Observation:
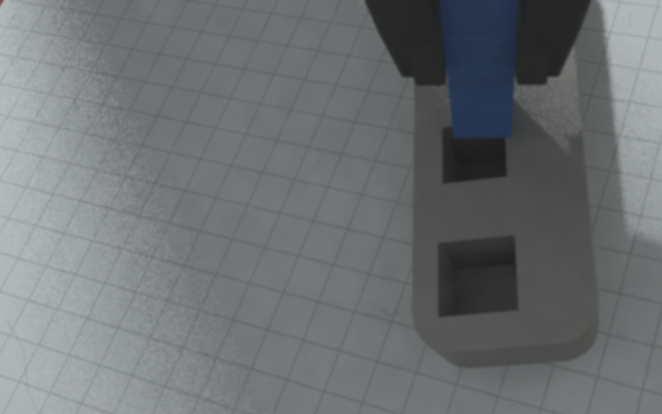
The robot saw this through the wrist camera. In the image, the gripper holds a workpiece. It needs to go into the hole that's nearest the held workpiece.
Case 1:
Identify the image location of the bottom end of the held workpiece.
(482, 114)
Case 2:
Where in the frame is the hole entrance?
(473, 151)
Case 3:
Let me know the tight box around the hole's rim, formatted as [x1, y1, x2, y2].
[442, 120, 507, 184]
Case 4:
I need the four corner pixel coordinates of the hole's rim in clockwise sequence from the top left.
(442, 127), (504, 120), (507, 176), (442, 184)
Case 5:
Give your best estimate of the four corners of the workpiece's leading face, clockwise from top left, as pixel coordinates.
(453, 91), (509, 90), (511, 137), (453, 138)
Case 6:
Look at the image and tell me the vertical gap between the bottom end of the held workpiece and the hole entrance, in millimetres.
2.7
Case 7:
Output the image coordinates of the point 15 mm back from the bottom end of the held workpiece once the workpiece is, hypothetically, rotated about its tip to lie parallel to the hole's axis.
(465, 62)
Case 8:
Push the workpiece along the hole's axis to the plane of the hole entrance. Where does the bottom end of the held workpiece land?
(484, 122)
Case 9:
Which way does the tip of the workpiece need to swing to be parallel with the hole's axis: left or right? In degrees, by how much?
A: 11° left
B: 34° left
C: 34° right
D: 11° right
D
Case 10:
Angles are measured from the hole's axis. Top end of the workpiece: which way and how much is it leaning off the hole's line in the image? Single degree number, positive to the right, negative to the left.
11°
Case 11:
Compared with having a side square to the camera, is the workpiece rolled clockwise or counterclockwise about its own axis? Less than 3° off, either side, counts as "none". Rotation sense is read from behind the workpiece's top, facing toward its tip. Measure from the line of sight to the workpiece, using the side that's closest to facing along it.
none
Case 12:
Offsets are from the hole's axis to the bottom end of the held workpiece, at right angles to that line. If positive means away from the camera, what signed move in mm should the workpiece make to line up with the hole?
-6.0 mm
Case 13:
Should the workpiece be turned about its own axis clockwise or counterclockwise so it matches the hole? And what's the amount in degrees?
0°
